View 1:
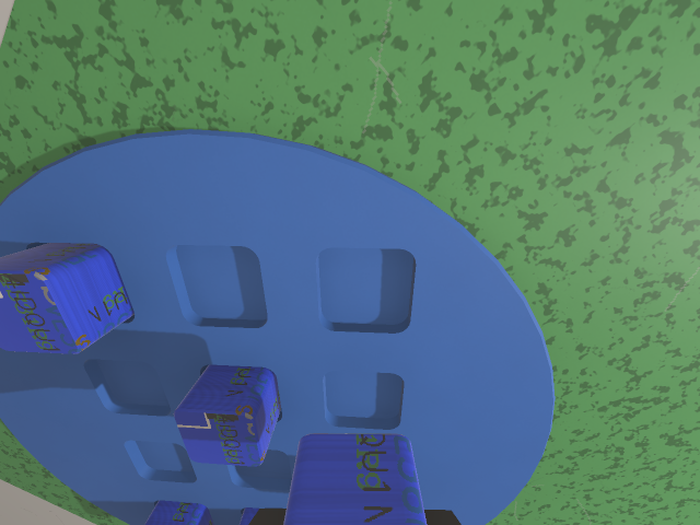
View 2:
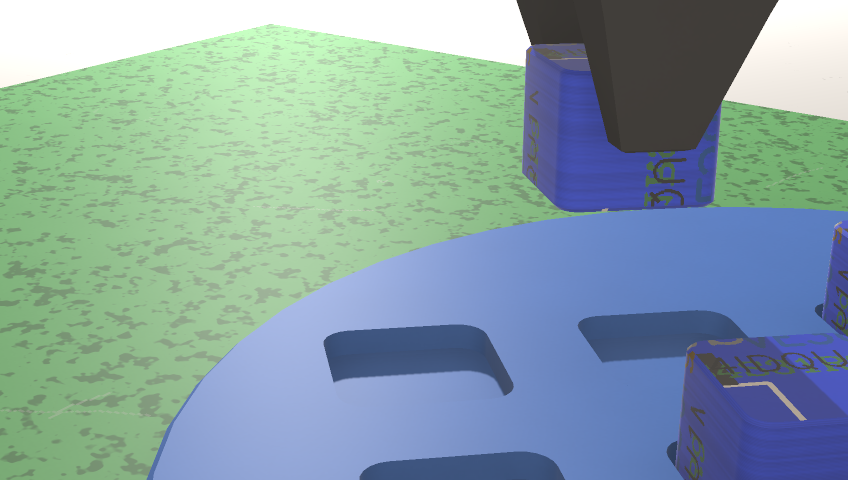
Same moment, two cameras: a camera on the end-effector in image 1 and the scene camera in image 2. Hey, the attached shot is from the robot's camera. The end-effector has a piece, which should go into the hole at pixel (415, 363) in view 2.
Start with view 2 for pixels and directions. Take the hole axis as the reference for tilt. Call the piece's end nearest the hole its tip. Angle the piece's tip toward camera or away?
away
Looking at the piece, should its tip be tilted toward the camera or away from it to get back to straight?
away
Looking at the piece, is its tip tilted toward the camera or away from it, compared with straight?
toward
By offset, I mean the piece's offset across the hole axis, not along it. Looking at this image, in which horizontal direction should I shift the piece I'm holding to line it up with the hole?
To the left.
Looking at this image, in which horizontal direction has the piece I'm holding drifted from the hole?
To the right.
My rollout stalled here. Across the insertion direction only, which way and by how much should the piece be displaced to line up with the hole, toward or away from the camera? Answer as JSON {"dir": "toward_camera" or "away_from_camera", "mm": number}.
{"dir": "toward_camera", "mm": 7.9}
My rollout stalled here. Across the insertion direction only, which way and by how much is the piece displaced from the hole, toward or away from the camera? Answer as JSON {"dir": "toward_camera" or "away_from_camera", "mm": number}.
{"dir": "away_from_camera", "mm": 7.9}
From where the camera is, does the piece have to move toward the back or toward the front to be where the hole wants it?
front
